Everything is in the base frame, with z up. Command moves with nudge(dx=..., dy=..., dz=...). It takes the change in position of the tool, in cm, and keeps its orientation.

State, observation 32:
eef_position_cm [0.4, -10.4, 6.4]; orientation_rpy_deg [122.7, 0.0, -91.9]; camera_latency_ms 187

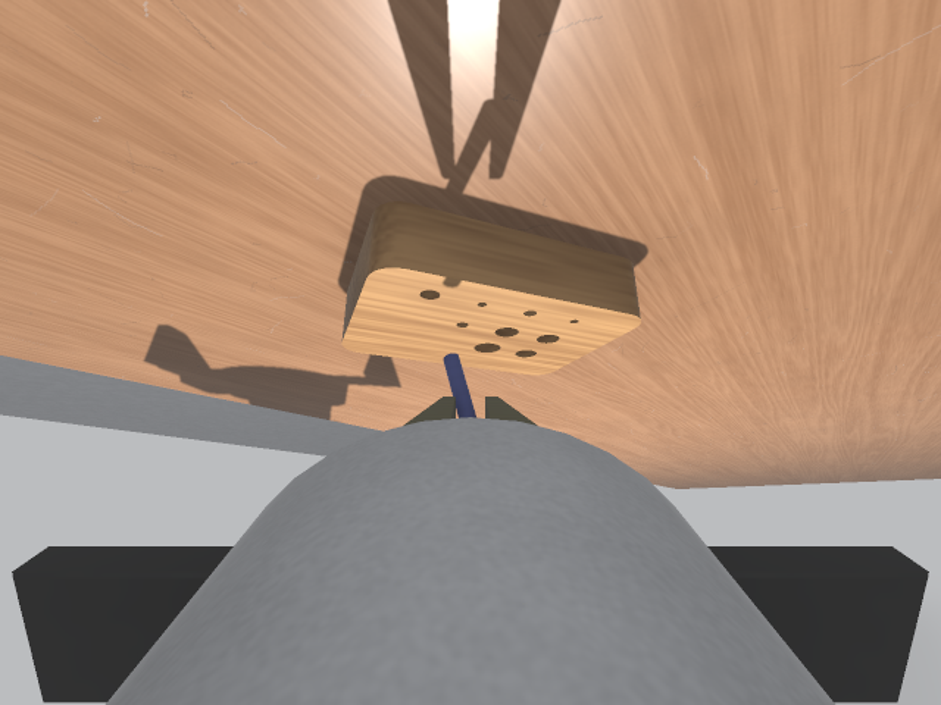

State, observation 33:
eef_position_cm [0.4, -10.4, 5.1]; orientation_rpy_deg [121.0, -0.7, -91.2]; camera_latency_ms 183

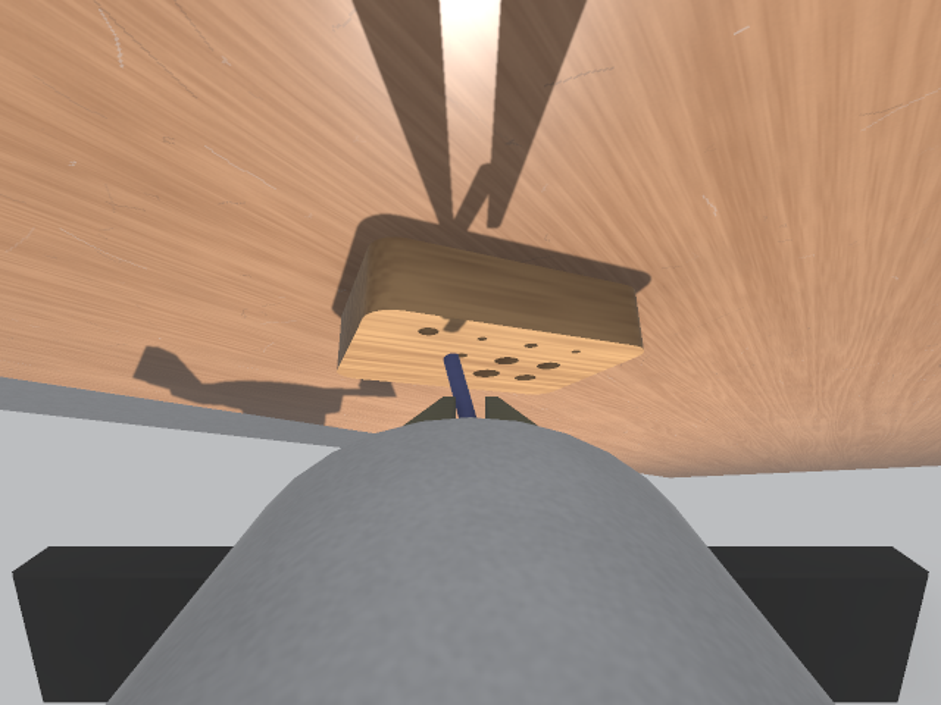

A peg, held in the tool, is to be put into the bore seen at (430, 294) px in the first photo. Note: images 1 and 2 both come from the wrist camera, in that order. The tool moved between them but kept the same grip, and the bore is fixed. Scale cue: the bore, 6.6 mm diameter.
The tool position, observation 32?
[0.4, -10.4, 6.4]
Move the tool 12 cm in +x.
nudge(dx=12.0, dy=0.0, dz=0.0)
